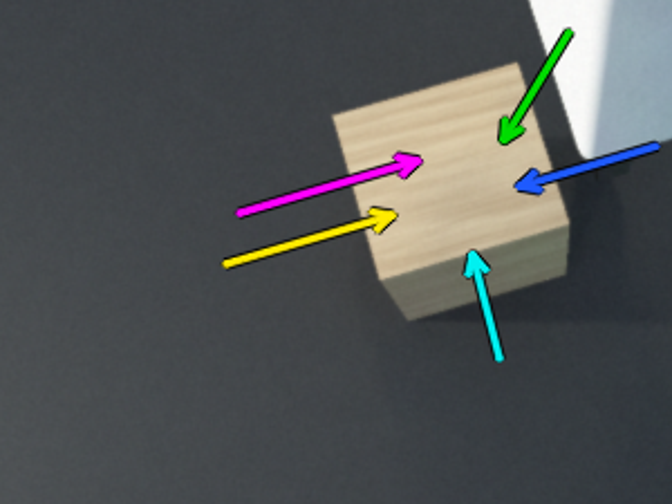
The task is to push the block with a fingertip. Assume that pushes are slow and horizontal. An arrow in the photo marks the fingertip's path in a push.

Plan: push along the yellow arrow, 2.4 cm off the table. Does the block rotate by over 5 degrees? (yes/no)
no
